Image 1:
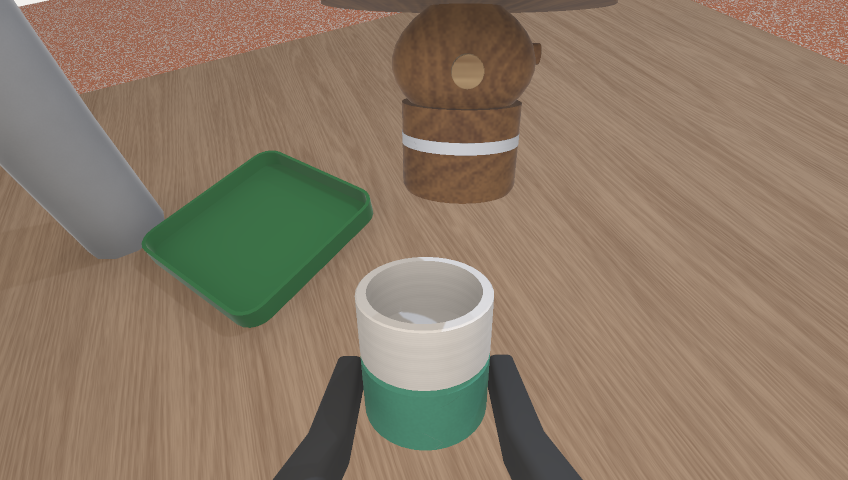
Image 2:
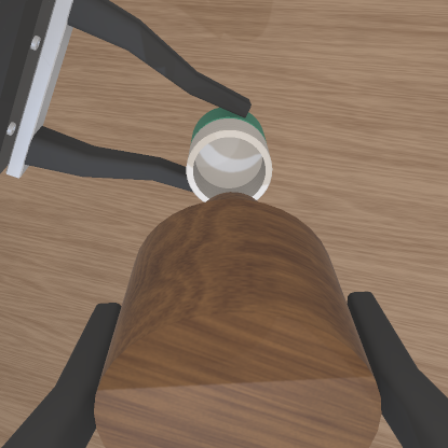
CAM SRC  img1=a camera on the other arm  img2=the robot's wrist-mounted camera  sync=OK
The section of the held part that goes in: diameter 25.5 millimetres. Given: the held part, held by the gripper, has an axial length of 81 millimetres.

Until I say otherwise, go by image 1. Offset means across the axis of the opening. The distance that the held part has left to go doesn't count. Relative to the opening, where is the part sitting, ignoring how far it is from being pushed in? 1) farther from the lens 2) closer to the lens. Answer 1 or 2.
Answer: 1
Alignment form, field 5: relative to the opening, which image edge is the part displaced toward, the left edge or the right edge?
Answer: Right edge
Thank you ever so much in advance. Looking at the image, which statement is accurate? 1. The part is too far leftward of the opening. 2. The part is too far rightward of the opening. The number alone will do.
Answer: 2
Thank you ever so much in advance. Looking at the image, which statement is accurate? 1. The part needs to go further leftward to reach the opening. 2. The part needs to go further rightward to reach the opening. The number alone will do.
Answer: 1
